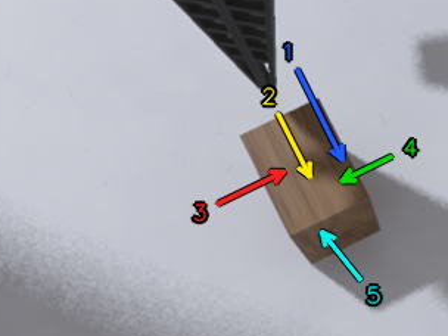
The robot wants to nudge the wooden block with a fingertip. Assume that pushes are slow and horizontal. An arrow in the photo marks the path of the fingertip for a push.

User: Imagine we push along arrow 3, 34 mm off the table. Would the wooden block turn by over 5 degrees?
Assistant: Yes
